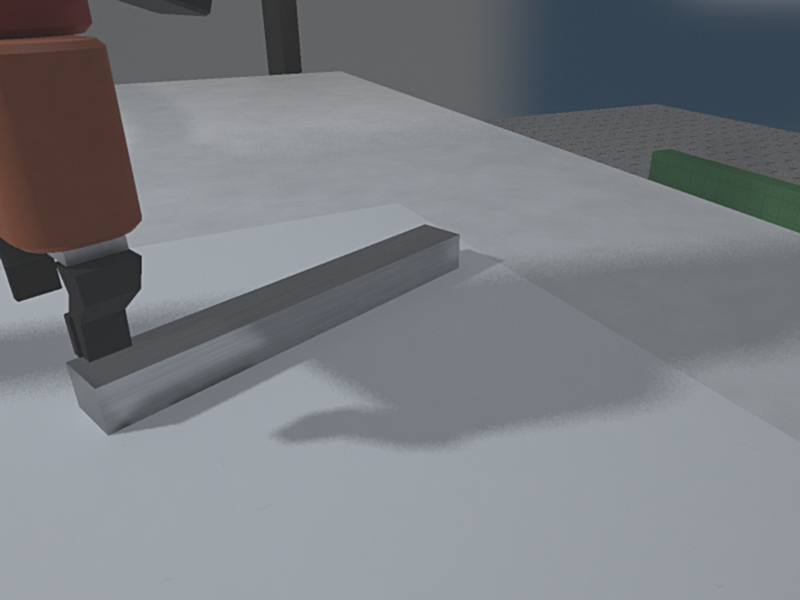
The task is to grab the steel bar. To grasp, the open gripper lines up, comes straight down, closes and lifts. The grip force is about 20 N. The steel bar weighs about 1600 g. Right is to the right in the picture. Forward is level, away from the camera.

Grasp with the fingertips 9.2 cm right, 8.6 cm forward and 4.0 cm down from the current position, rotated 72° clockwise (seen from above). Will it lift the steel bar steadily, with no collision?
No
